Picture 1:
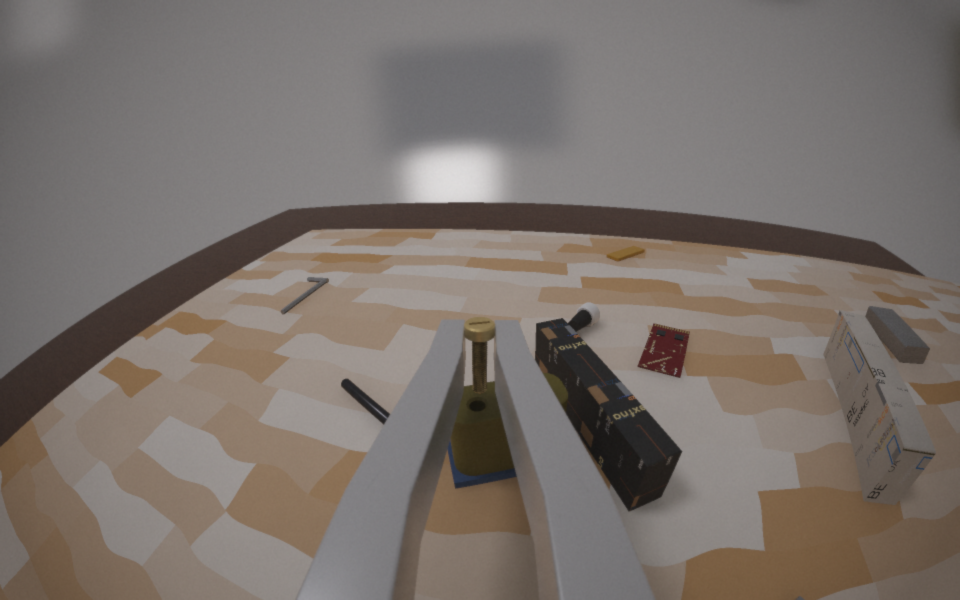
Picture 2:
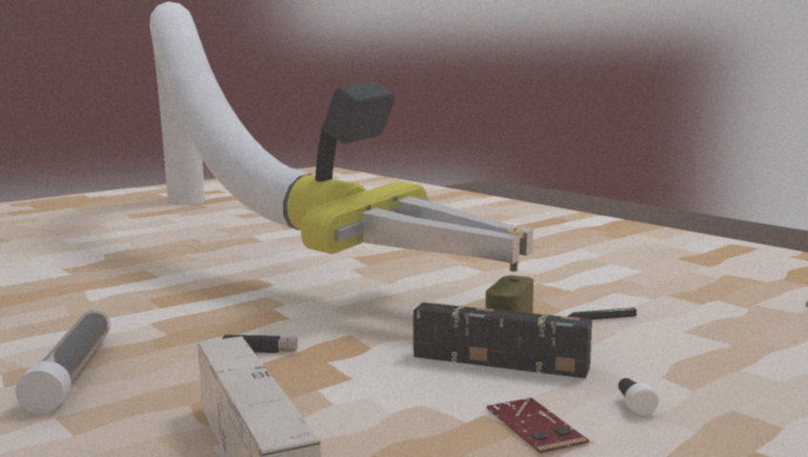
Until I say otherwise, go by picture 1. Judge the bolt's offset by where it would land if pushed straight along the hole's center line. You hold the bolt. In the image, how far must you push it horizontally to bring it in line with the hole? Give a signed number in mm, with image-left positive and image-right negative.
+1.5 mm
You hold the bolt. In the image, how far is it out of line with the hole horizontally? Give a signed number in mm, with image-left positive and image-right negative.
-1.5 mm
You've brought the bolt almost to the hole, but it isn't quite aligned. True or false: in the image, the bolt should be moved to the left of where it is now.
True
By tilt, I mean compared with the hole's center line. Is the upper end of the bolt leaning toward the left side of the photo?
No
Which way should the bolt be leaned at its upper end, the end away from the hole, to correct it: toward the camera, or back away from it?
Toward the camera
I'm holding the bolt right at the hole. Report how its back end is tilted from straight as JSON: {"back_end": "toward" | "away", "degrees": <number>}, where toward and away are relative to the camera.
{"back_end": "away", "degrees": 3}
